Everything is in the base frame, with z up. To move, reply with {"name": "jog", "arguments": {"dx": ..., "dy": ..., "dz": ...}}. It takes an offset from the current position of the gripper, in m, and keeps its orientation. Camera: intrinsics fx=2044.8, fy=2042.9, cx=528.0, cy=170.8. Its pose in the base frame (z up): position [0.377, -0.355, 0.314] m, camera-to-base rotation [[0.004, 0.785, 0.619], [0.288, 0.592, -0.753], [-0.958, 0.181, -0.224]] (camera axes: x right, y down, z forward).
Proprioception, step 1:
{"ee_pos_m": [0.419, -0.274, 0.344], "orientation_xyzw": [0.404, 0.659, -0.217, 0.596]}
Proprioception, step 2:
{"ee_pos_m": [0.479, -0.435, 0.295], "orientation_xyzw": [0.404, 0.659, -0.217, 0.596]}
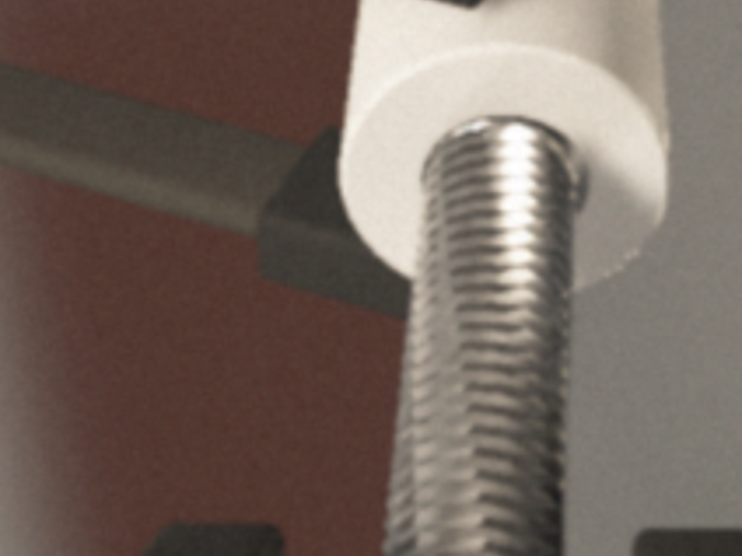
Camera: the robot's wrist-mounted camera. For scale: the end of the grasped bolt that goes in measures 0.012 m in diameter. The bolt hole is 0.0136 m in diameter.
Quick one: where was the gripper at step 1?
[0.419, -0.274, 0.344]

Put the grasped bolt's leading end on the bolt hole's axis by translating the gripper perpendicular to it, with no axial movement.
{"name": "jog", "arguments": {"dx": 0.002, "dy": 0.000, "dz": 0.000}}
